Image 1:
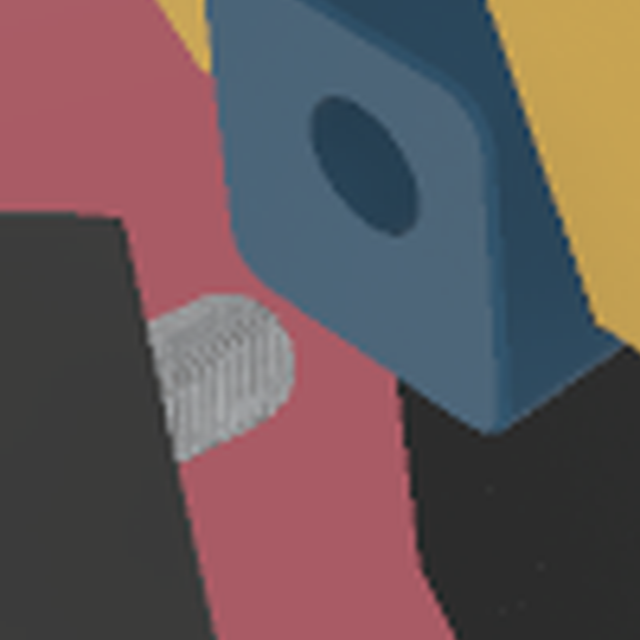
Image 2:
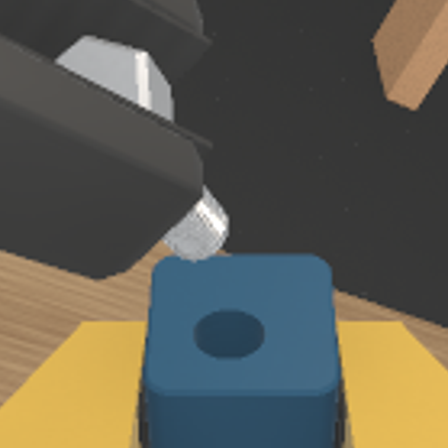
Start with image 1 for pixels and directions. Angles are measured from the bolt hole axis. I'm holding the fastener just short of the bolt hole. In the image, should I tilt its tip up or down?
Up
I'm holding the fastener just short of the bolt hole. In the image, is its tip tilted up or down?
Down
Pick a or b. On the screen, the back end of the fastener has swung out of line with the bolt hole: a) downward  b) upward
b
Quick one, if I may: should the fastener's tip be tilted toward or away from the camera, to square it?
Toward
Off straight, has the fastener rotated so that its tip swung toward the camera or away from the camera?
Away from the camera
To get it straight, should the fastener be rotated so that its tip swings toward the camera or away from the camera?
Toward the camera
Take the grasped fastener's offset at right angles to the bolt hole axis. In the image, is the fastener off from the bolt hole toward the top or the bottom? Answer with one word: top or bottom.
bottom
